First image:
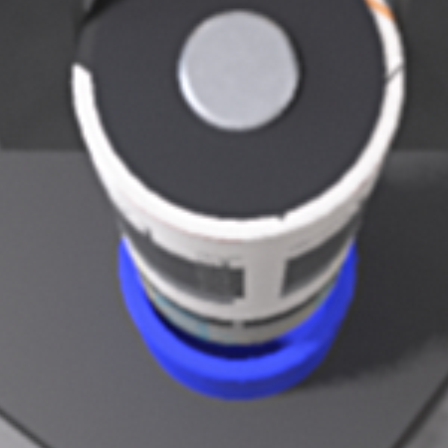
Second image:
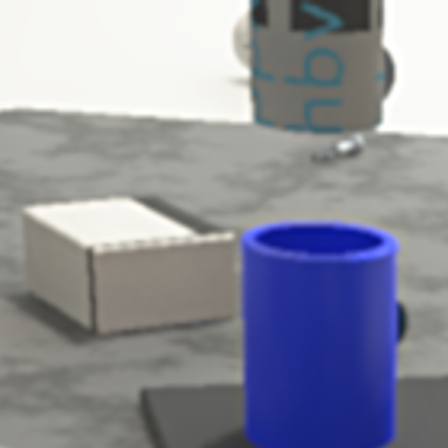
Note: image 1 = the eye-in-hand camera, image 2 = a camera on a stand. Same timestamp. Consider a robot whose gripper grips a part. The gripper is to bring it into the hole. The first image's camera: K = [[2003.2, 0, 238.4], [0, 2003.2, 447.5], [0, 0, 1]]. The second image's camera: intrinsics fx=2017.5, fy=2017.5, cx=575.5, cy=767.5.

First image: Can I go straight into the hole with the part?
Yes. It's lined up and straight, so slide it straight in.
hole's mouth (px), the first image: (238, 262)
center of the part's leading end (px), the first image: (238, 237)
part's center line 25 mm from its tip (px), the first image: (238, 194)
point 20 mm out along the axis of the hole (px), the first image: (237, 234)
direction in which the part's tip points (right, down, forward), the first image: [0.00, 0.04, 1.00]
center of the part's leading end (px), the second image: (317, 122)
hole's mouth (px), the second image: (319, 239)
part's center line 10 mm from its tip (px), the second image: (317, 56)
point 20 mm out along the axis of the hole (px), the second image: (318, 112)
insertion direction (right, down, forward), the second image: [-0.05, 0.88, 0.47]
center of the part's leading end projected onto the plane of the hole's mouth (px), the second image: (318, 239)
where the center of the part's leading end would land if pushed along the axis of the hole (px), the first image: (239, 263)
